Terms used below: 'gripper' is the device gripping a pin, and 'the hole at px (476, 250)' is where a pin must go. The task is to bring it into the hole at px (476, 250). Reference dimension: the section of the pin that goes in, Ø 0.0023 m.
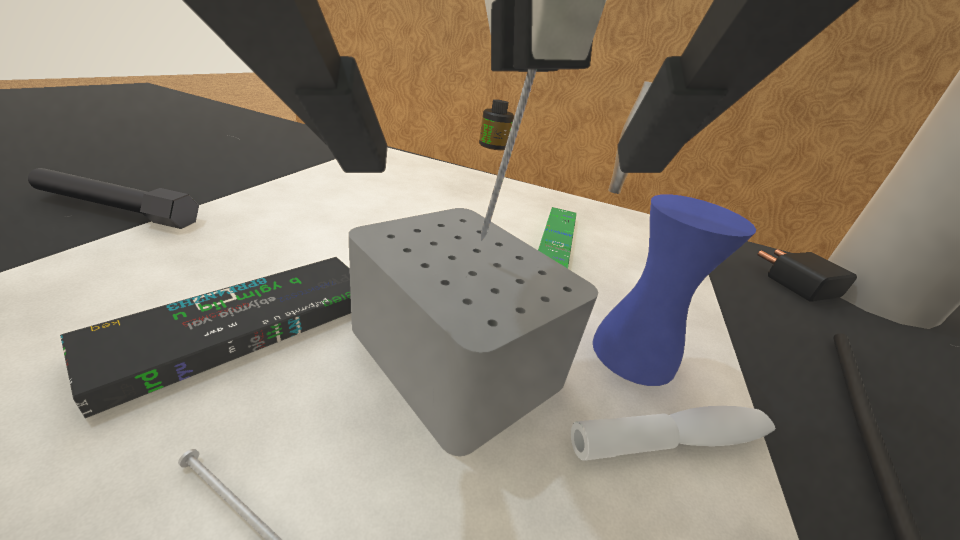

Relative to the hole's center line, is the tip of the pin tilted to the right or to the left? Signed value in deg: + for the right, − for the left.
-6

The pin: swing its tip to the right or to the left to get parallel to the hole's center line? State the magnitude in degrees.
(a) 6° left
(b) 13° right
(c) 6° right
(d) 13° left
c

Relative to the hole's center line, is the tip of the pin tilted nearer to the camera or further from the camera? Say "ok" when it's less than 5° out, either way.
further

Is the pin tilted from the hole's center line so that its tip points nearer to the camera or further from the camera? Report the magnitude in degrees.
further, 7°

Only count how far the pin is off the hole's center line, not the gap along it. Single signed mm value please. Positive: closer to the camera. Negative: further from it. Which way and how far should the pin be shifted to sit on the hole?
-6.4

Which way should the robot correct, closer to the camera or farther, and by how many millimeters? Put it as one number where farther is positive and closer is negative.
+6.4 mm
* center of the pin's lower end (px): (481, 240)
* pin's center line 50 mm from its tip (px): (523, 101)
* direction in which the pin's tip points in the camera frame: [-0.23, 0.75, 0.62]
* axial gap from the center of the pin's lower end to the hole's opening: 0.79 cm
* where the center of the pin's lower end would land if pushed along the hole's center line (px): (478, 259)
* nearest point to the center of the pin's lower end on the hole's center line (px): (479, 232)
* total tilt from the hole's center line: 10°
